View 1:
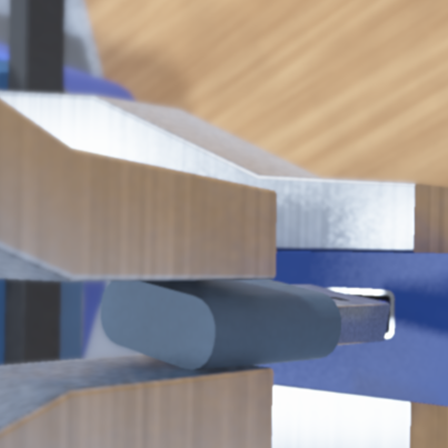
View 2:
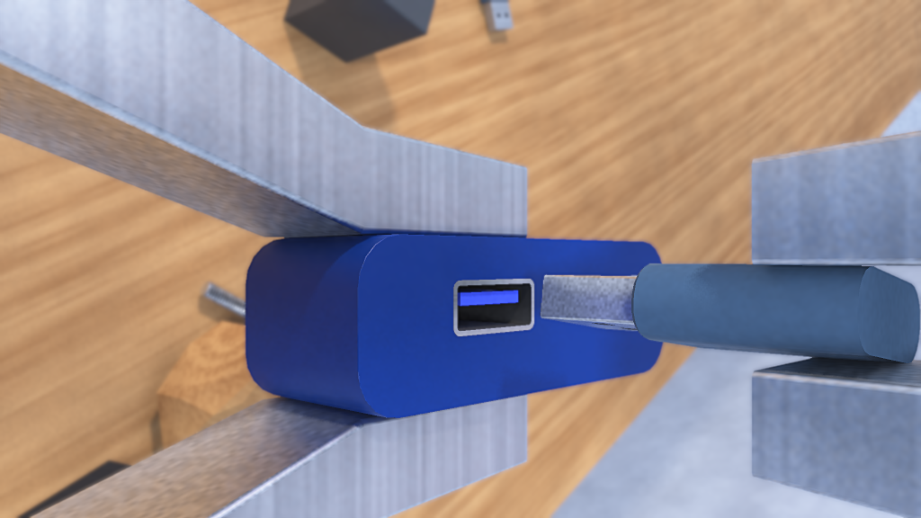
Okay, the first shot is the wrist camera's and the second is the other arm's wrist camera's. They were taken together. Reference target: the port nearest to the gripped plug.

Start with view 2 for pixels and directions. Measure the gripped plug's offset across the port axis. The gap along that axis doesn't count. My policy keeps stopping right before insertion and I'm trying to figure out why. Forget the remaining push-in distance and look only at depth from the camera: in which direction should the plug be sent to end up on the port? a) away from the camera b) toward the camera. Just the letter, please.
b
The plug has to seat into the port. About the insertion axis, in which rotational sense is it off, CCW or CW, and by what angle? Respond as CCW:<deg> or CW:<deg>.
CW:9
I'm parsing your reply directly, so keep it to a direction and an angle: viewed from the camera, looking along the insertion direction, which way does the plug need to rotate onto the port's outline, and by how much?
counterclockwise 9°
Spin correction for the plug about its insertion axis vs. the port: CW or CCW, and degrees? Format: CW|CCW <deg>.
CCW 9
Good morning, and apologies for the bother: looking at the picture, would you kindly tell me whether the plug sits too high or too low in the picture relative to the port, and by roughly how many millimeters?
Too high, by 1 mm
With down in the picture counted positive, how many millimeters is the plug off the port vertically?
-1 mm
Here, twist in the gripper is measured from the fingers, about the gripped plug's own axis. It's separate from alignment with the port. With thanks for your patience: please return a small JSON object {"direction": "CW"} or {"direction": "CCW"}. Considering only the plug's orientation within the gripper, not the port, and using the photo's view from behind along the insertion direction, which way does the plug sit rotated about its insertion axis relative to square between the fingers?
{"direction": "CW"}
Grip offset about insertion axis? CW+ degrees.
+9°
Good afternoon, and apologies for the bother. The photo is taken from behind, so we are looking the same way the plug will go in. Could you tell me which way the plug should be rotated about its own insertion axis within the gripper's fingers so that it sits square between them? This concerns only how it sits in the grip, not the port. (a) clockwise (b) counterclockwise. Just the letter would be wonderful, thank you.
b
